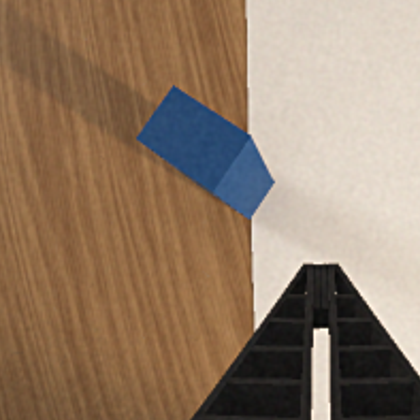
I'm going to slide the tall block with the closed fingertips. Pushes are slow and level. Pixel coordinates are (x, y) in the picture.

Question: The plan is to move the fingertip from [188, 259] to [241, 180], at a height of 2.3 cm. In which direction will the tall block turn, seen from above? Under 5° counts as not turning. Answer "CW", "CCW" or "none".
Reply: CCW

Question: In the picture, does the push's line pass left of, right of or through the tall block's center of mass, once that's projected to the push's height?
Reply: Right of it

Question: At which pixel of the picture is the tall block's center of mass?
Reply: [218, 164]
